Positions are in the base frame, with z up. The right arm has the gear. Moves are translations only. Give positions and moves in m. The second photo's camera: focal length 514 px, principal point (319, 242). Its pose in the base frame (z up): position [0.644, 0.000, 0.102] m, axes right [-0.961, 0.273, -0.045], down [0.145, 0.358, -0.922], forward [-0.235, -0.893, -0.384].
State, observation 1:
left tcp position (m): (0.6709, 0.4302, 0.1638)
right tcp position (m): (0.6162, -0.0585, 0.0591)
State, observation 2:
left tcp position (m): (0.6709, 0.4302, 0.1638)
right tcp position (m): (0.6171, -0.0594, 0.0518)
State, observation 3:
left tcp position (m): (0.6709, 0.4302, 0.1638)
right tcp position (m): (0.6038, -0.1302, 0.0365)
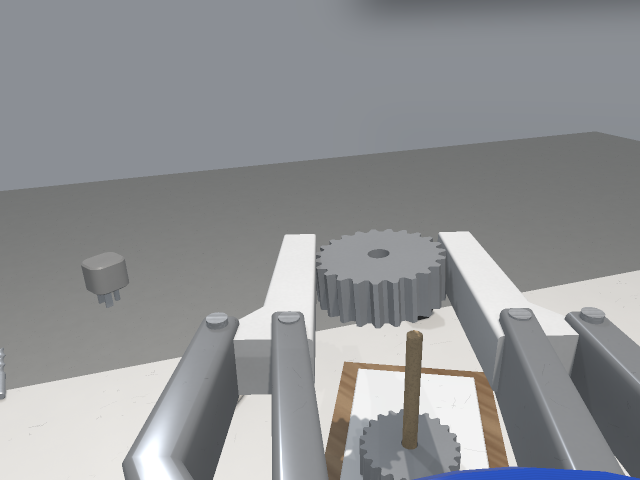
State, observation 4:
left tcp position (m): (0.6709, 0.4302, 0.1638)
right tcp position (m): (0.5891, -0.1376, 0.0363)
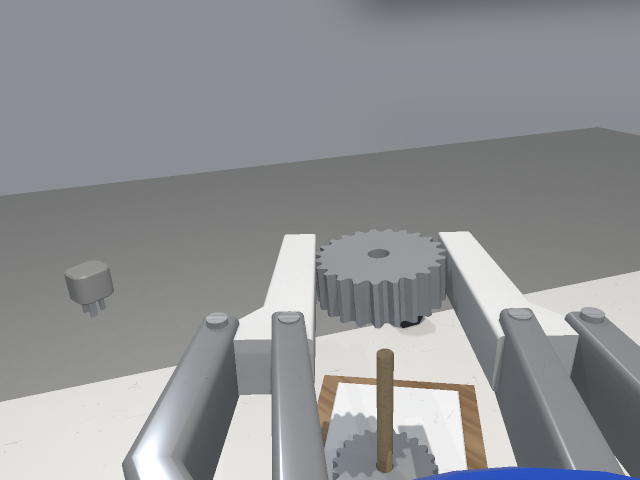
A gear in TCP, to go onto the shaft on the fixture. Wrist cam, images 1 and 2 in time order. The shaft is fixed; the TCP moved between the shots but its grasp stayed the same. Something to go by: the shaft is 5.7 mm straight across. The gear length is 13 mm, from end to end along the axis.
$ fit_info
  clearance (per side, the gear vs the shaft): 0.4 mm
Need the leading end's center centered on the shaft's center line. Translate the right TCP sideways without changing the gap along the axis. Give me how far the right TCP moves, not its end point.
(-0.0029, -0.0034, 0.0000)

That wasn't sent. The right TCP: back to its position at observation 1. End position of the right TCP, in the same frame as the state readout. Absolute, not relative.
(0.6162, -0.0585, 0.0591)
